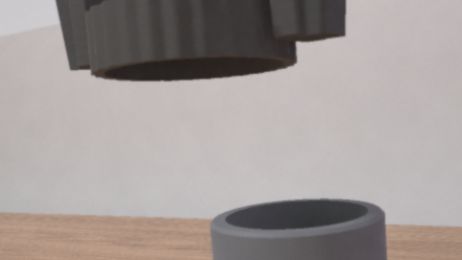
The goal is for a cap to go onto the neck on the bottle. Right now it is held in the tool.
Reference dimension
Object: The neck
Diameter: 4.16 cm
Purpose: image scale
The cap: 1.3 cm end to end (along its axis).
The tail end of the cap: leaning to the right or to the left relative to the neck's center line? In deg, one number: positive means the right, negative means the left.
1

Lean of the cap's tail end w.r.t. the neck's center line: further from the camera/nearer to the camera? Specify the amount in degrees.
Further, 2°
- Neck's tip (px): (295, 213)
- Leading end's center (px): (195, 70)
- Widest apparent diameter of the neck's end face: 168 px
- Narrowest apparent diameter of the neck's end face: 32 px
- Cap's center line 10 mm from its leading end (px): (192, 26)
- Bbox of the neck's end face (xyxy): [213, 198, 381, 232]
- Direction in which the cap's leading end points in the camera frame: [0.07, 0.99, 0.11]
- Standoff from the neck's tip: 36 mm
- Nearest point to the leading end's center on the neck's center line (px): (284, 61)
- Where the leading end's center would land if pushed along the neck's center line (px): (209, 218)
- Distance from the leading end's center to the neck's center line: 21 mm
